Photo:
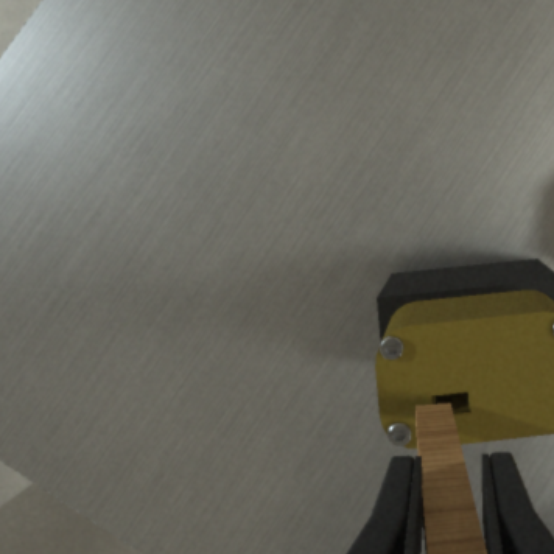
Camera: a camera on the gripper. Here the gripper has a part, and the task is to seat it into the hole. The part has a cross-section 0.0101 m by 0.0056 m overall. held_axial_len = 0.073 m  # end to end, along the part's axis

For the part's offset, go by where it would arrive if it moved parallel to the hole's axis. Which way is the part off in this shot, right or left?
It's off to the left.
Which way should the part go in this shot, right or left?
It should go right.
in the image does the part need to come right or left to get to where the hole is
right
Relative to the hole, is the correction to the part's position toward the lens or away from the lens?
Toward the lens
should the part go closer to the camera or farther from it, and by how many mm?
closer to the camera, 1.1 mm
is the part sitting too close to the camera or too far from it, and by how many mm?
too far from the camera, 1.1 mm
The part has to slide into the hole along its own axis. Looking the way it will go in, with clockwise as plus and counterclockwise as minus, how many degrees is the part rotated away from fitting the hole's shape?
+4°
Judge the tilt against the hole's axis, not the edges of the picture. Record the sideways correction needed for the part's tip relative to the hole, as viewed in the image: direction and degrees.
Right, 5°
